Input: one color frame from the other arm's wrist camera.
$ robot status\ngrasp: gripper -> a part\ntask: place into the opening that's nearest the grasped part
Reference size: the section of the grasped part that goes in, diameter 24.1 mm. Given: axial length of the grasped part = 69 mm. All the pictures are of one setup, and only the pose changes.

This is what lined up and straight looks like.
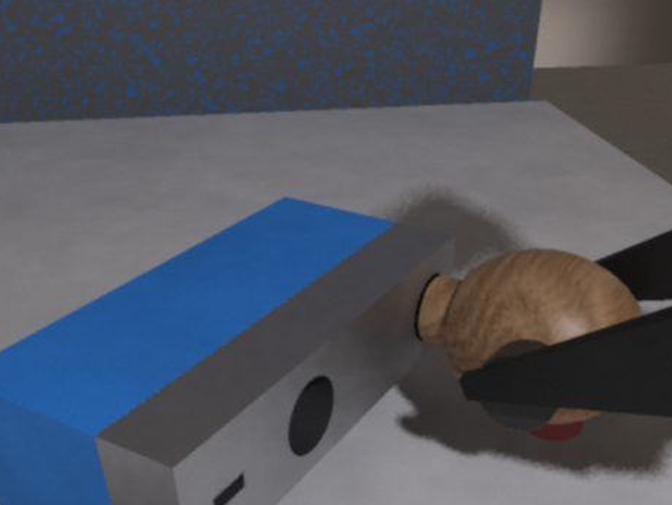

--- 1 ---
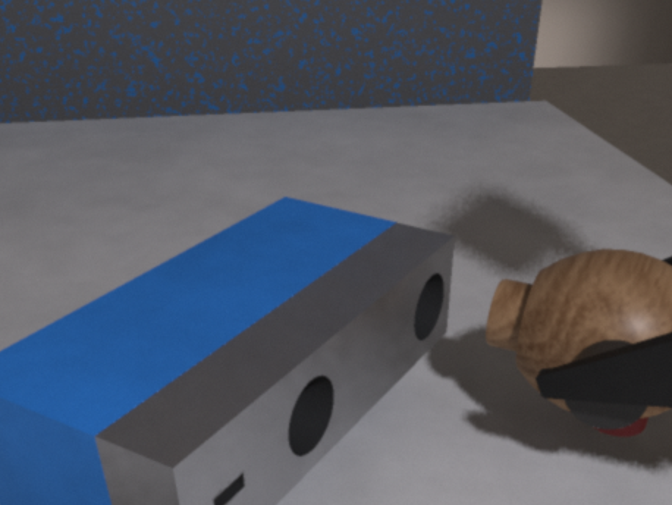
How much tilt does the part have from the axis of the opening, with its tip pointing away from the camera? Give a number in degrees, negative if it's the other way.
-5

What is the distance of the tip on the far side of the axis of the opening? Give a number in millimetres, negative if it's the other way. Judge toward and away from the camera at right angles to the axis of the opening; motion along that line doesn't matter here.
11

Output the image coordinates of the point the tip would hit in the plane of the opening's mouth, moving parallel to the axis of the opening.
(442, 298)

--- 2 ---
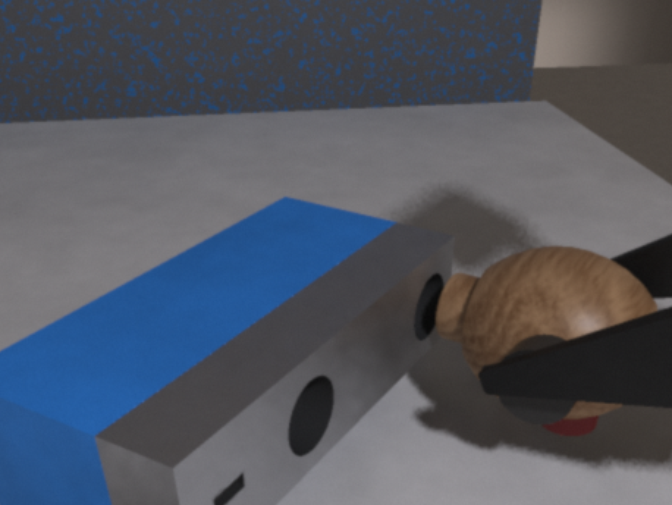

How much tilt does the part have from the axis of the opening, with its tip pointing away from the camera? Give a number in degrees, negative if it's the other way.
0

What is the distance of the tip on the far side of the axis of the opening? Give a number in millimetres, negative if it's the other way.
6

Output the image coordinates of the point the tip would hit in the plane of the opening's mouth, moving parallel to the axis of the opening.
(437, 301)

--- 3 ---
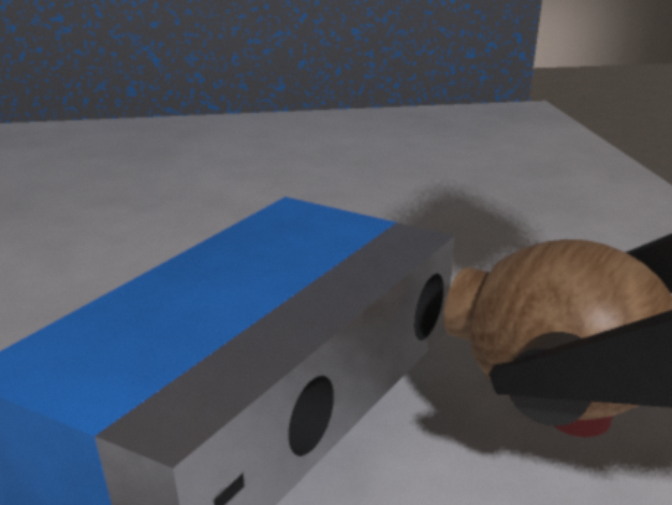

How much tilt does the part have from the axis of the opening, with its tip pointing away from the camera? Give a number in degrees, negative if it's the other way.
0

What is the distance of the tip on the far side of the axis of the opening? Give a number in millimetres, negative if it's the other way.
-3

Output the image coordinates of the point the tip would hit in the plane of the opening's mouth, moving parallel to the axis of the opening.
(430, 293)

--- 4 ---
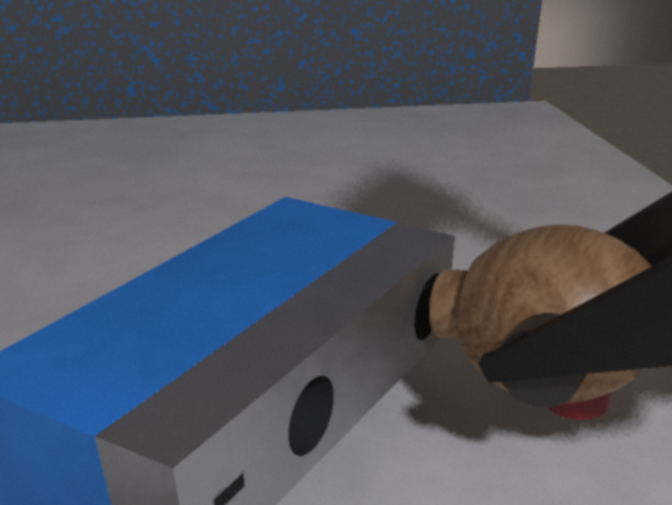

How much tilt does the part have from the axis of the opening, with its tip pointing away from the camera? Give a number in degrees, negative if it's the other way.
1

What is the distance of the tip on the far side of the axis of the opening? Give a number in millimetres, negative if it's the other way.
-2

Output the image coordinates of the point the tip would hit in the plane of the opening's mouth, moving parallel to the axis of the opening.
(429, 300)

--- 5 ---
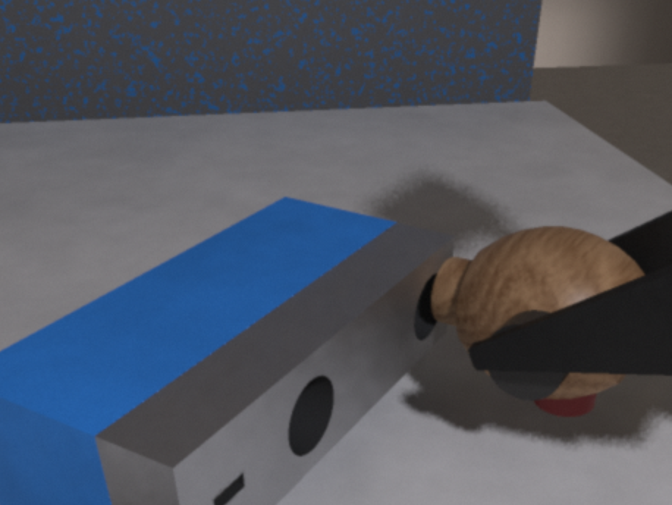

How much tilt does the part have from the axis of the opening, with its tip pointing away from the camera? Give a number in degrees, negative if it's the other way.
3

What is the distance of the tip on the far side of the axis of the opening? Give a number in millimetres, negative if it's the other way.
9

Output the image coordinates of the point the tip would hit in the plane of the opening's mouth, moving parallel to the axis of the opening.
(443, 288)

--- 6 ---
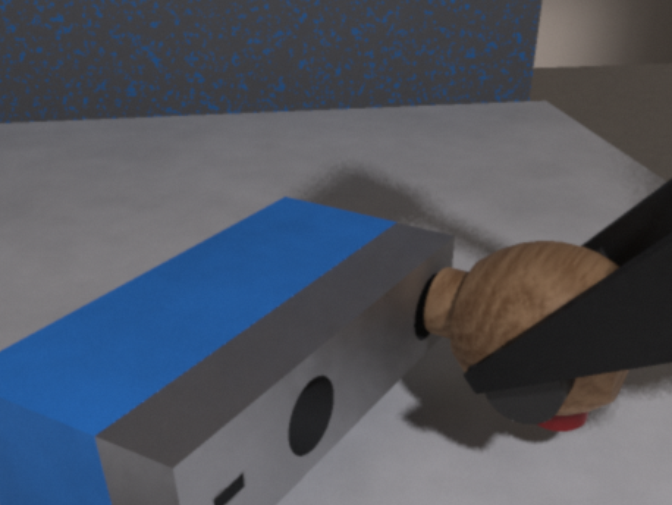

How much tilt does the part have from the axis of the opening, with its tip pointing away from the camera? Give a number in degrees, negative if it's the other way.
-1

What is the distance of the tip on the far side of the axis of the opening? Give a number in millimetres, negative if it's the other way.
2

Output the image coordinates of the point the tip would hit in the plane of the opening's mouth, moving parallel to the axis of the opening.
(434, 298)

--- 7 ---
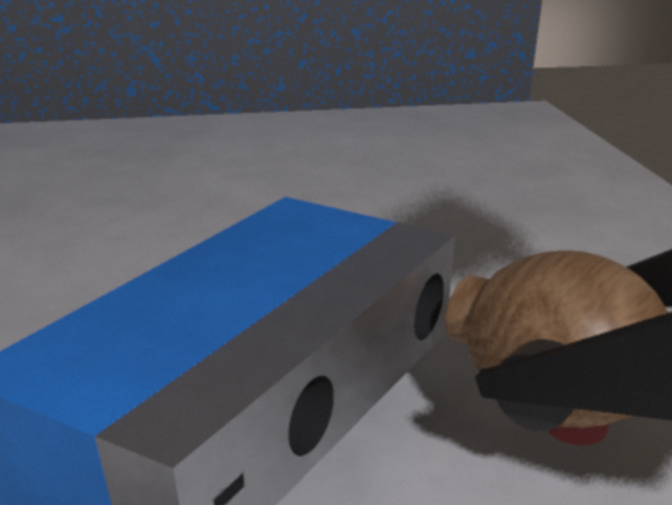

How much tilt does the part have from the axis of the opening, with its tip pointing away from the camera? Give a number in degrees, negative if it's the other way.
6

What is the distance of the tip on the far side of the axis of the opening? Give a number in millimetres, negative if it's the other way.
6

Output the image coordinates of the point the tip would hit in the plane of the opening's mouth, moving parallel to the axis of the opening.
(437, 300)
